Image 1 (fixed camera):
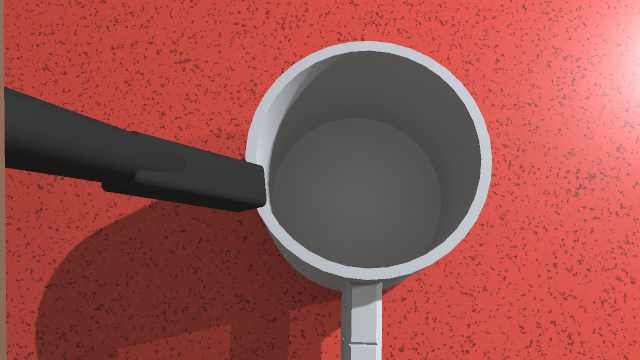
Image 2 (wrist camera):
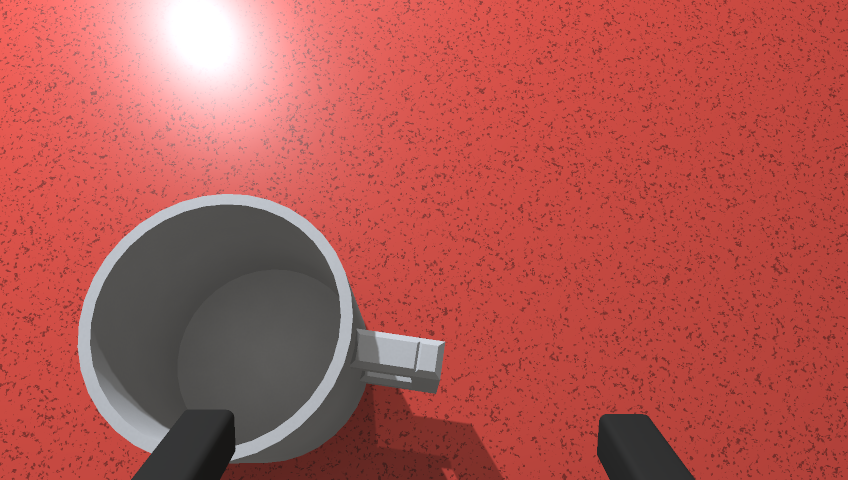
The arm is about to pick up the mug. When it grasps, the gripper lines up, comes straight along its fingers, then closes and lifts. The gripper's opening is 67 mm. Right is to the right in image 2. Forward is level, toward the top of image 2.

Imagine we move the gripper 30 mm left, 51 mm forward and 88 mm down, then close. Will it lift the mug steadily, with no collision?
Yes
